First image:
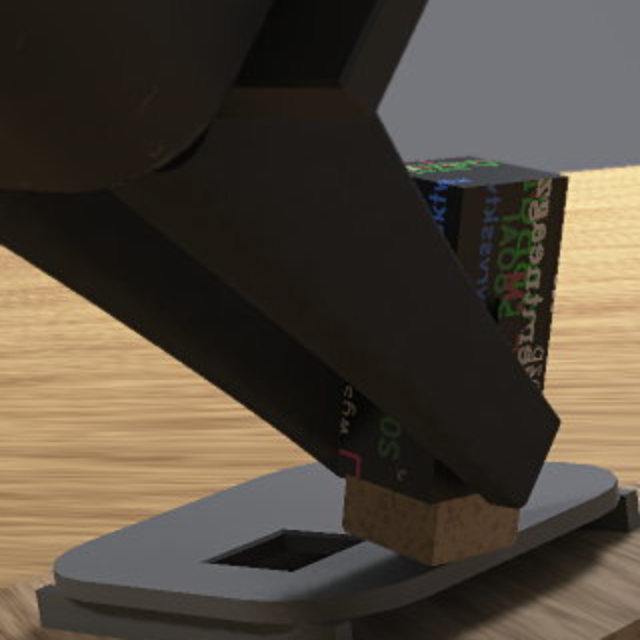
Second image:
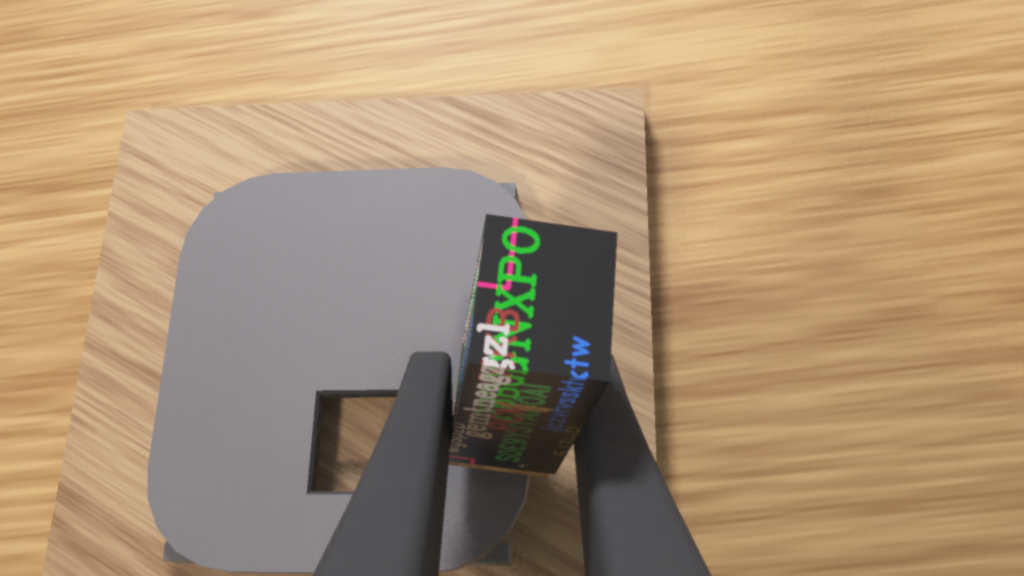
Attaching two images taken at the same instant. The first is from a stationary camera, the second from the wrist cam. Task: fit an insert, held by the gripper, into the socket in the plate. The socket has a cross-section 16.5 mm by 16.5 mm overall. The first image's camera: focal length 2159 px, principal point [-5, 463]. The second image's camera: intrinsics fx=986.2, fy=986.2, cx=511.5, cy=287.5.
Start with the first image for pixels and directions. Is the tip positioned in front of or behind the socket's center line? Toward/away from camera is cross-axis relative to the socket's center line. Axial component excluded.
In front
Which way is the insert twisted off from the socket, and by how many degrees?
Clockwise, 4°
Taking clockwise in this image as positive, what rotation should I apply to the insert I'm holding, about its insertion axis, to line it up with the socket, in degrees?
-4°
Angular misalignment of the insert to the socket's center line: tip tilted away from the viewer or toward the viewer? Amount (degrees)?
5° away
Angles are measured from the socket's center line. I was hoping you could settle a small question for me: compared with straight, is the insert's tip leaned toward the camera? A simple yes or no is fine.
No
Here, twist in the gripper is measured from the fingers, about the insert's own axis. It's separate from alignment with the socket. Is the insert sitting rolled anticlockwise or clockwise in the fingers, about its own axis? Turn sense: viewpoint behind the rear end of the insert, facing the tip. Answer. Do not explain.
Clockwise
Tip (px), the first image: [427, 539]
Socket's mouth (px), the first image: [287, 549]
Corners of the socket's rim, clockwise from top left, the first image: [205, 561], [282, 530], [370, 537], [292, 570]
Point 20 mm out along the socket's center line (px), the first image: [266, 411]
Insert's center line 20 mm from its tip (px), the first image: [443, 393]
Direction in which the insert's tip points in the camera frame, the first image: [-0.04, 0.95, 0.30]
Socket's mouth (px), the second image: [362, 441]
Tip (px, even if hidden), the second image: [501, 423]
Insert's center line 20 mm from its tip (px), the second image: [516, 380]
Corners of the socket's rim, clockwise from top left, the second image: [318, 393], [414, 392], [408, 490], [310, 490]
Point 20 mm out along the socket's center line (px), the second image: [329, 411]
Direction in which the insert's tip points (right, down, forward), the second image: [-0.12, 0.43, 0.89]
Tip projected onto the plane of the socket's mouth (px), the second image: [503, 427]
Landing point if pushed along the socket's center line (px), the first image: [430, 557]
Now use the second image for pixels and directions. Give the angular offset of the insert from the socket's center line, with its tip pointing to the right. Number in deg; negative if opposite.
-13
